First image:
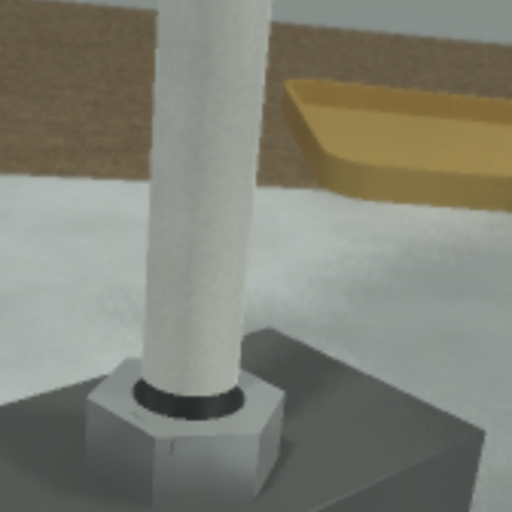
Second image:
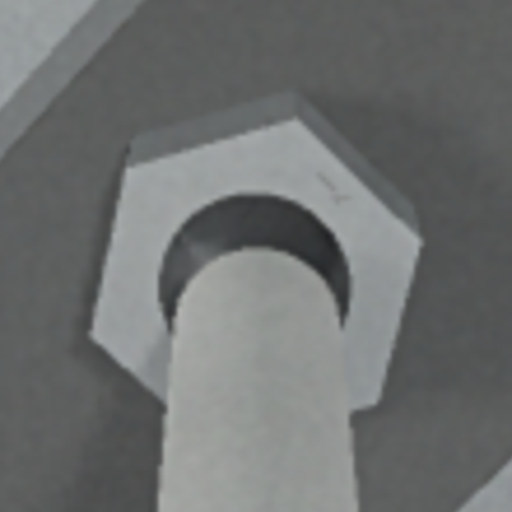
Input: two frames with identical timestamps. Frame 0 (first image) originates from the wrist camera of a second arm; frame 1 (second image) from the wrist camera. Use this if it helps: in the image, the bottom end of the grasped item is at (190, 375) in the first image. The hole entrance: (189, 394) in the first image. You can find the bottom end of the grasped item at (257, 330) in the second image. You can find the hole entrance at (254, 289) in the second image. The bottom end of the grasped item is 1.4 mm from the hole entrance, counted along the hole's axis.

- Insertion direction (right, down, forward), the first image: [-0.14, 0.87, 0.48]
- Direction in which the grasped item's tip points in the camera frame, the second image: [-0.03, -0.48, 0.87]
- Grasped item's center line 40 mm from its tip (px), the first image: (212, 45)
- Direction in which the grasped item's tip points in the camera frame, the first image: [-0.14, 0.87, 0.48]
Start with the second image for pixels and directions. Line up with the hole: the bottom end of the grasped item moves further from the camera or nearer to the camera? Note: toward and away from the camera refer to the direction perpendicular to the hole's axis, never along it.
Nearer
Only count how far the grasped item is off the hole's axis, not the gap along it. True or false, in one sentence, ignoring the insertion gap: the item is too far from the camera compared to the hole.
True, it is too far from the camera.
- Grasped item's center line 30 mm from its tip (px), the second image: (257, 473)
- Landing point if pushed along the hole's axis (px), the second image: (257, 325)
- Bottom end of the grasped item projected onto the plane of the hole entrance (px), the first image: (189, 385)
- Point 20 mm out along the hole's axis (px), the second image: (254, 375)
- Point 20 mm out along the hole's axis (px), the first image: (199, 240)
